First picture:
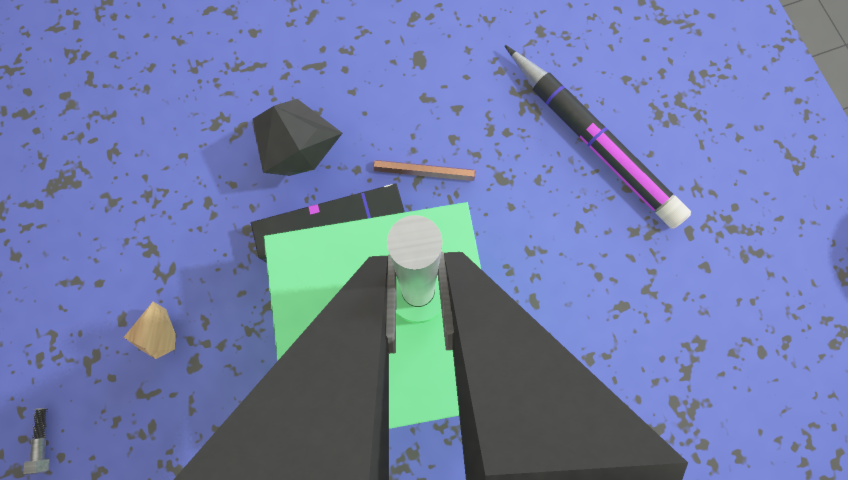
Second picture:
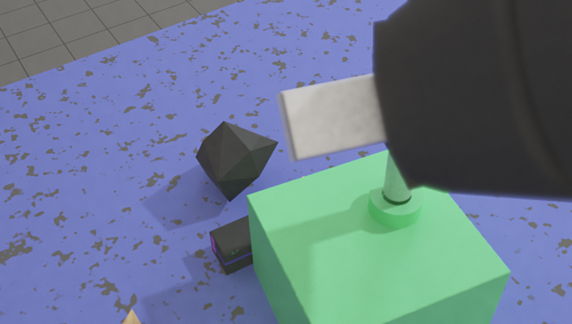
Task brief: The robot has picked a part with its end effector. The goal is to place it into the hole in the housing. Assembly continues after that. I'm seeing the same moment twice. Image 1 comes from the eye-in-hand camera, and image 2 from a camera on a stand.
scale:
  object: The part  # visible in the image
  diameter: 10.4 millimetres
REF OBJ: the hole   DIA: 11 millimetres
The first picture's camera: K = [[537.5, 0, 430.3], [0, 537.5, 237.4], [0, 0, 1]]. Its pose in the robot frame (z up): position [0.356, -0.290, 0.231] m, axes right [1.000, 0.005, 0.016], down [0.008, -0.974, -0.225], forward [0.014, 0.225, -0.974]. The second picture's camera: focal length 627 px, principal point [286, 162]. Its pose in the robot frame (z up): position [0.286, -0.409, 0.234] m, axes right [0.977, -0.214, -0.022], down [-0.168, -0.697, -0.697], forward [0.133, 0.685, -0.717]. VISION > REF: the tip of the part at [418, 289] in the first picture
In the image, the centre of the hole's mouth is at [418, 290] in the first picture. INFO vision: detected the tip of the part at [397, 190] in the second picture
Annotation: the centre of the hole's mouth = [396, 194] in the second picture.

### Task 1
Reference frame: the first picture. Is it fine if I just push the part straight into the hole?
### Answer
Yes. It's lined up and straight, so push it straight in.
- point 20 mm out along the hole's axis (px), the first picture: [417, 281]
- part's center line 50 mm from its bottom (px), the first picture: [416, 262]
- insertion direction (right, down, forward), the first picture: [-0.02, 0.23, 0.97]
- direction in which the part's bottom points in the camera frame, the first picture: [-0.01, 0.22, 0.98]
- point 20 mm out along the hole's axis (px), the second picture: [402, 156]
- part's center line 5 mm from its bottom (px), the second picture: [398, 181]
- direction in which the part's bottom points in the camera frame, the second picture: [0.02, 0.69, 0.72]
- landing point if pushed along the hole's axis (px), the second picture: [396, 194]
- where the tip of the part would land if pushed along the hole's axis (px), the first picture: [418, 290]
